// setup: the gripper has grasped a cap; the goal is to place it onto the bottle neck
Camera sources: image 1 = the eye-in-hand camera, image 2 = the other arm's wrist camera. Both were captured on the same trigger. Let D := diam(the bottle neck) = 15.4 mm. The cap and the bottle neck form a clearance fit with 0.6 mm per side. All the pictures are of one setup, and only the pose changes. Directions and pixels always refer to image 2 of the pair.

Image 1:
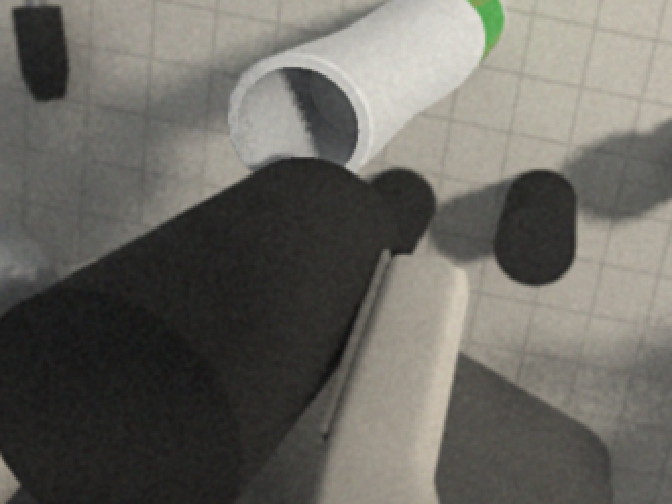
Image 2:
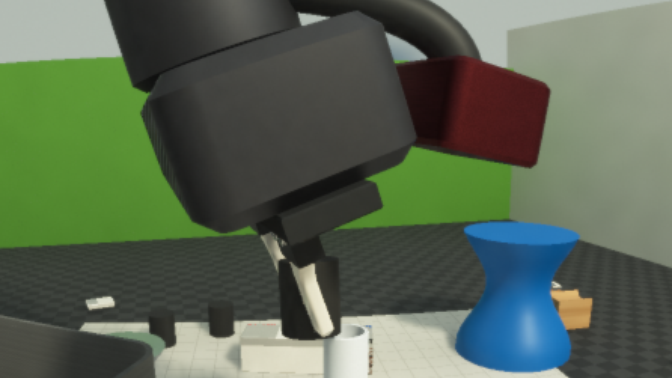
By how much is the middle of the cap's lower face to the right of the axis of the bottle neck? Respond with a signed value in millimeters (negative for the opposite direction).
-11.4

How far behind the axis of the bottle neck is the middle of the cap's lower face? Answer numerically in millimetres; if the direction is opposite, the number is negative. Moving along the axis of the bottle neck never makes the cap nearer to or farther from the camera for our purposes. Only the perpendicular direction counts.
-5.4

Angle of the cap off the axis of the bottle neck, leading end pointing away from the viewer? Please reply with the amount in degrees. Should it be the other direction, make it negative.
-7
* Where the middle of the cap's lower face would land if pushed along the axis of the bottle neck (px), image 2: (311, 336)
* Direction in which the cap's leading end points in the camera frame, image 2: [0.03, 1.00, 0.05]

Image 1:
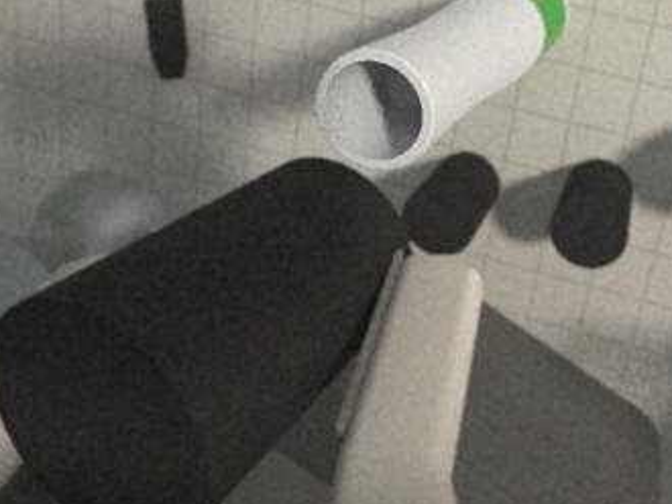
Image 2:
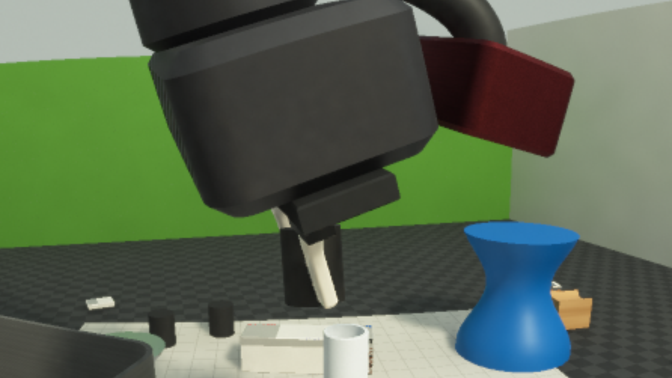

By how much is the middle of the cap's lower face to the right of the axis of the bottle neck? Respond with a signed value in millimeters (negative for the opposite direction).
-10.1

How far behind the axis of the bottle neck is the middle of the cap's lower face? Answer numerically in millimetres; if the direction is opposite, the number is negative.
-4.0

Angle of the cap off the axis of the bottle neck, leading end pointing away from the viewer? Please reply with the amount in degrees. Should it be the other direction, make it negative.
-7
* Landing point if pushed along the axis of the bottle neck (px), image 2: (315, 335)
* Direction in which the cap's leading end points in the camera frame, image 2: [0.06, 1.00, 0.05]

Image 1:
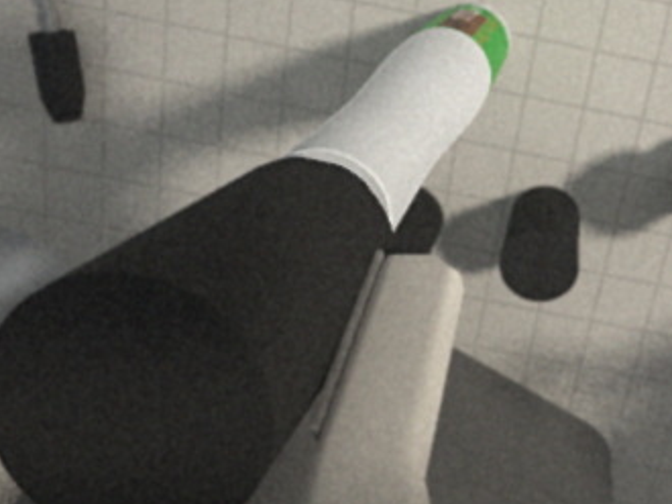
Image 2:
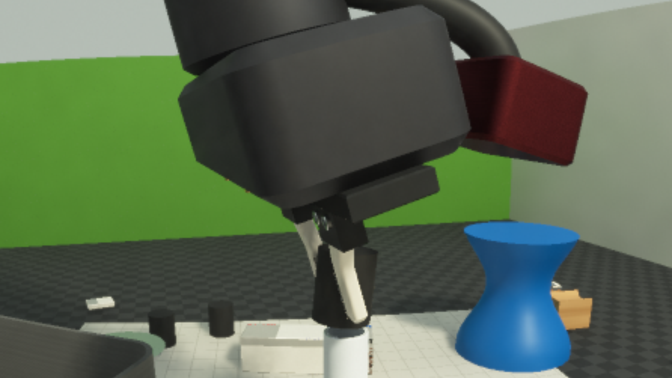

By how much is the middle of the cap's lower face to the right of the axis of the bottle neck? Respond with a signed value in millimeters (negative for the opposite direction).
-1.8

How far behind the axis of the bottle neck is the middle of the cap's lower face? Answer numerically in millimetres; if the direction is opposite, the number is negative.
-0.2

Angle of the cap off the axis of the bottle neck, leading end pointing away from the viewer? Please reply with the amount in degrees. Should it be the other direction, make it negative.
-3
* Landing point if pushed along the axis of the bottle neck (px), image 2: (340, 331)
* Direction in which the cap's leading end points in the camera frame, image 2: [-0.10, 0.99, 0.12]

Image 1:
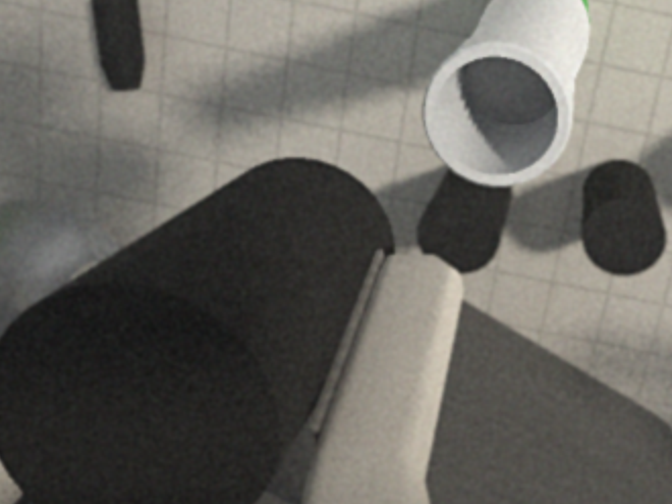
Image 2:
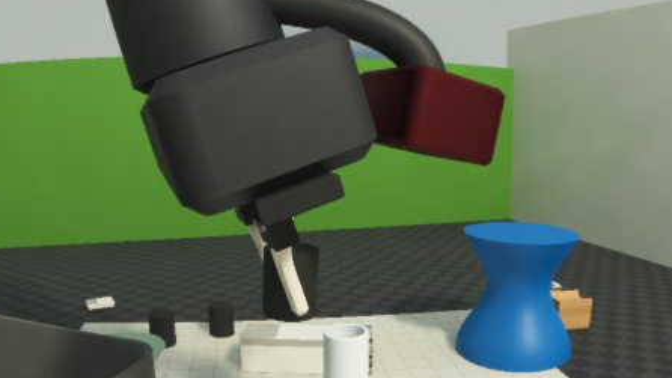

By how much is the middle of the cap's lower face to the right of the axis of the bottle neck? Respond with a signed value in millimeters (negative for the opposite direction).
-19.6

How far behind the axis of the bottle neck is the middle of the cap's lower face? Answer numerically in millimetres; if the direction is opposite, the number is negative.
15.4

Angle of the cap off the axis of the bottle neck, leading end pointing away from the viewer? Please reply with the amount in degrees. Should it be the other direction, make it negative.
-1
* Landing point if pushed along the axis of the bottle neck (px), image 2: (289, 316)
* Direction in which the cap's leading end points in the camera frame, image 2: [-0.05, 0.99, 0.16]

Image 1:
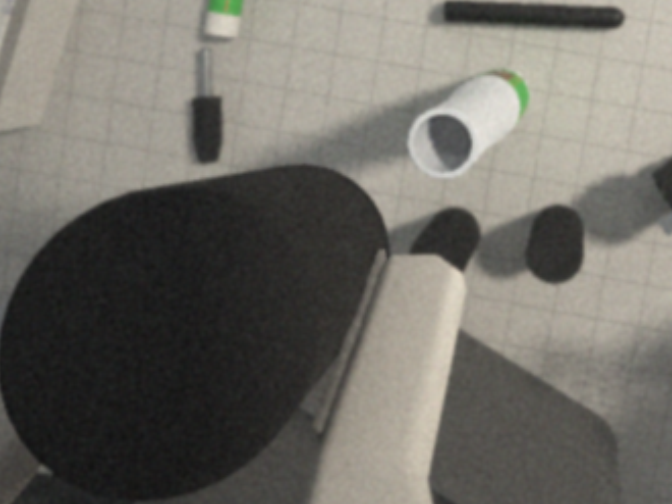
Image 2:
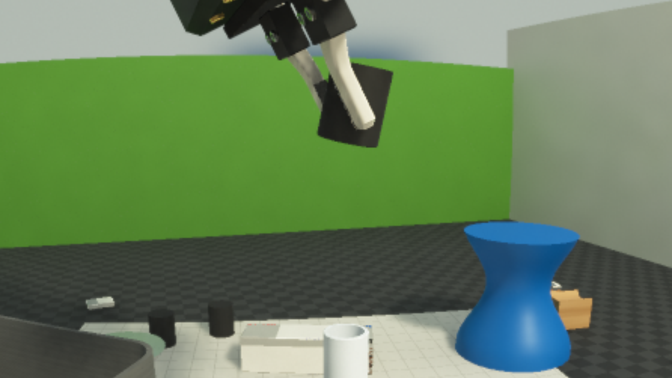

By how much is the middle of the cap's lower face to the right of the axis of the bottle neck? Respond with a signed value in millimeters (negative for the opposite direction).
0.1

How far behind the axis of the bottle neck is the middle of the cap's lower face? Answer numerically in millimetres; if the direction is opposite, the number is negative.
0.4

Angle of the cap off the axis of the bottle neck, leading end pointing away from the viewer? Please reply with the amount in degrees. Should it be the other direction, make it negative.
4
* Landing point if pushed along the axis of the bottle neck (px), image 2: (346, 330)
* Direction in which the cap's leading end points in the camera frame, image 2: [-0.20, 0.95, 0.24]
